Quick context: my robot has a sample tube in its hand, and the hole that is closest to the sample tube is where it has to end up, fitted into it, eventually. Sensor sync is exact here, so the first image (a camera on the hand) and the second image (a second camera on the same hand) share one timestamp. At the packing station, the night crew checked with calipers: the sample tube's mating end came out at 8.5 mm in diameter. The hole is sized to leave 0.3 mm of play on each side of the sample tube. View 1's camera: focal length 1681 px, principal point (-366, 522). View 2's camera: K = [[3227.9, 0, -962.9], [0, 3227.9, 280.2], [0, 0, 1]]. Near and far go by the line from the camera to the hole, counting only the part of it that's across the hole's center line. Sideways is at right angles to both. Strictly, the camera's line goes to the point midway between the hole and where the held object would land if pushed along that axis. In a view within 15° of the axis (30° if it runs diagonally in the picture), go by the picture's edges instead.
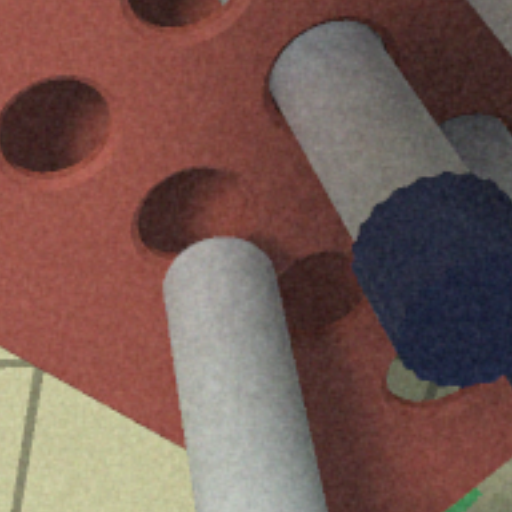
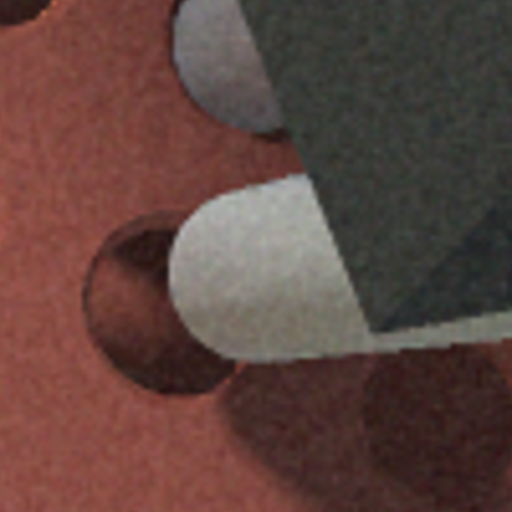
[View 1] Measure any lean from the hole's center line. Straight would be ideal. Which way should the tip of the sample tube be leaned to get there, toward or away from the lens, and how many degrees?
Away from the lens, 2°

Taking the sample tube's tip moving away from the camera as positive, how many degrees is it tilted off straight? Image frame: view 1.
-2°

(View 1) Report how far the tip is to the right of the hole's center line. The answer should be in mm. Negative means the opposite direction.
-0.1

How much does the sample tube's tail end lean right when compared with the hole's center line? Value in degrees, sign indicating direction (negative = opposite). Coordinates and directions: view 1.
-8
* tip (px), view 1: (217, 275)
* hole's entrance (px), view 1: (194, 220)
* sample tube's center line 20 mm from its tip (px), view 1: (249, 453)
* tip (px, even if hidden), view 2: (248, 276)
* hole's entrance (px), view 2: (181, 308)
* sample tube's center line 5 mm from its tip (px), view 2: (287, 270)
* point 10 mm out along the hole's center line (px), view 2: (267, 273)
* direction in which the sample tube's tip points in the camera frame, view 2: [0.01, 0.06, 1.00]
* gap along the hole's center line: 8.4 mm
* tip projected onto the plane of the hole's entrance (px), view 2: (176, 306)
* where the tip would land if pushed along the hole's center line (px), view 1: (192, 218)
